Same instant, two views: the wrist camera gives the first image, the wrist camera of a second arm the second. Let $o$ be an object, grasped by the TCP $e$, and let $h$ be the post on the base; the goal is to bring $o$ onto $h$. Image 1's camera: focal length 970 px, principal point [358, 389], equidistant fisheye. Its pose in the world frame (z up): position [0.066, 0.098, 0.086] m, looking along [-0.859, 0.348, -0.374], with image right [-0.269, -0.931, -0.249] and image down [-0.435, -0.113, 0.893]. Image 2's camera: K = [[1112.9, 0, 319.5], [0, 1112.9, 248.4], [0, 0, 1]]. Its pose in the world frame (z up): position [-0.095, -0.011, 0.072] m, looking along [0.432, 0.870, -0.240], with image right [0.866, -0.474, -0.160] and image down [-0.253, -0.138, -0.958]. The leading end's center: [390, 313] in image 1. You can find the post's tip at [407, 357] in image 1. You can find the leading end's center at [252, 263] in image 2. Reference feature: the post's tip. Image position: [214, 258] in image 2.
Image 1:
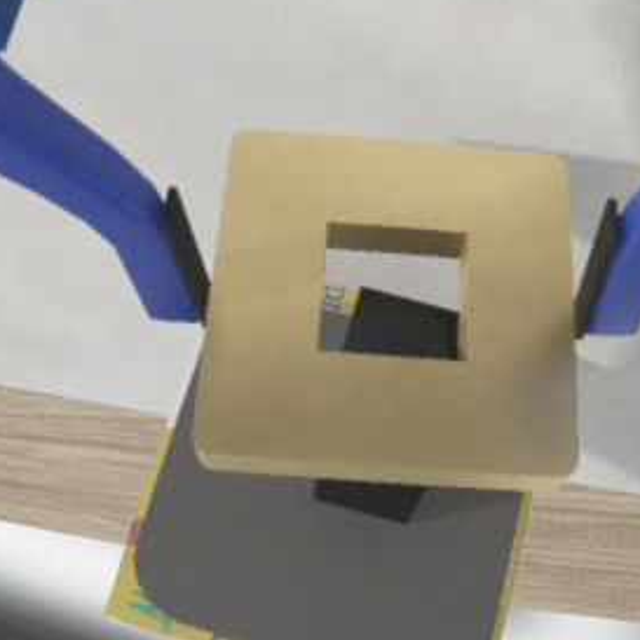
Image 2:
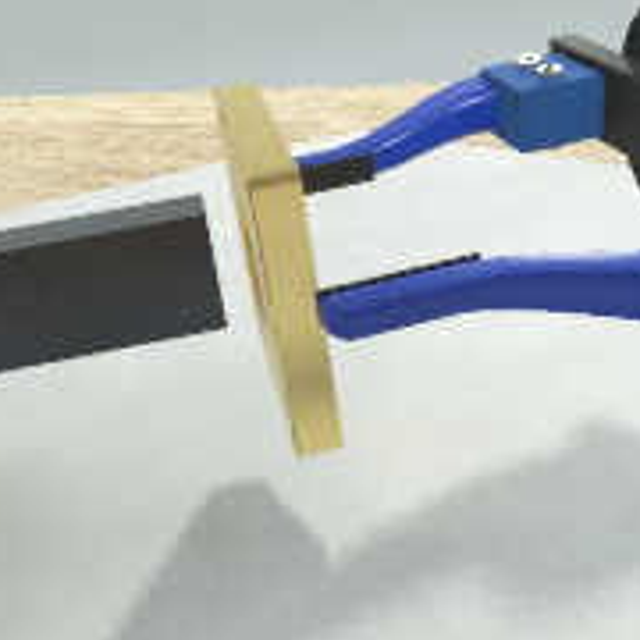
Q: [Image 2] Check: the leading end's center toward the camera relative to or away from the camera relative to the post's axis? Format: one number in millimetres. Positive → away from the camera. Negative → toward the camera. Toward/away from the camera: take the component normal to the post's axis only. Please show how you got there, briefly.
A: Image 2: leading end at [252, 263], post at [214, 258]
Image 1: leading end at [390, 313], post at [407, 357]
Let g be the gap along the axis, d the offset away from image 2's camera, and s the offset downward in image 2
s ≈ 1.8 mm
In image 2 it looks 5.2 mm out along the axis: 1.0 g = 5.2
In image 1 it looks -3.6 mm across the axis (right is positive): -0.98 d + 0.19 s = -3.6
Solving: g = 5.2 mm, d = 4.0 mm
Answer: 4.0
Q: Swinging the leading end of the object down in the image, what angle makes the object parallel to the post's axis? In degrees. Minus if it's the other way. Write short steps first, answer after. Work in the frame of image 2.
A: Leading end at [252, 263]
10 mm back along its center line: [318, 249]
If it were straight, that would be at [318, 250]
The difference has a component of 1.4 px up in the image
At about 6.74 px/mm, that's 1.4 / 6.74 = 0.2 mm
Its tail end leans asin(0.2 / 10) = 1° that way, so its leading end points down in the image
Answer: -1
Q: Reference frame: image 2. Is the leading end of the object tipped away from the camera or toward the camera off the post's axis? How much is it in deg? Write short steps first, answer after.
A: If it were straight, the object would be seen about 92° from end-on
It's seen about 93° from end-on
Its tail end leans 93 - 92 = 1° away from the camera, so its leading end points toward the camera
Answer: Toward, 1 deg
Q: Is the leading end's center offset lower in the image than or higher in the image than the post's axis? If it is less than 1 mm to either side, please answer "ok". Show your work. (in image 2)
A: Leading end at [252, 263], post at [214, 258]
Gap along the axis ≈ 5.2 mm
Pushed straight on, it lands at [217, 269]
Its miss has a component of 12.2 px down in the image
Scale that way ≈ 6.89 px/mm
Offset = 12.2 / 6.89 = 1.8 mm
Answer: Lower
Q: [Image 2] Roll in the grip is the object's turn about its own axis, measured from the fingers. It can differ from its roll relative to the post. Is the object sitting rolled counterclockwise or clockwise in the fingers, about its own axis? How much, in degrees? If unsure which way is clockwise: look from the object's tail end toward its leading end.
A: 0 deg
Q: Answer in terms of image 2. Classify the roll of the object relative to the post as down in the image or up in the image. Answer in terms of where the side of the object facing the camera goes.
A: Down
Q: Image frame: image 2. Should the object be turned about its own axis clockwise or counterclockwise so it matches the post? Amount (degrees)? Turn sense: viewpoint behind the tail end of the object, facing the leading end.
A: Clockwise, 11 deg
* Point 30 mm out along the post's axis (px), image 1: [445, 236]
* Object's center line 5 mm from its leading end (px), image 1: [393, 295]
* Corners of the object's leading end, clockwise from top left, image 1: [236, 157], [554, 184], [564, 493], [196, 469]
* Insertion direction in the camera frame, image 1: [-0.08, 0.37, 0.93]
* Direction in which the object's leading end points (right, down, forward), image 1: [-0.05, 0.36, 0.93]
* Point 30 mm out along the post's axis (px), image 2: [417, 219]
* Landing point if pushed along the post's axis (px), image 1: [385, 331]
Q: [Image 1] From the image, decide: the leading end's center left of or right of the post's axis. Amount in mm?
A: Left, 3.5 mm
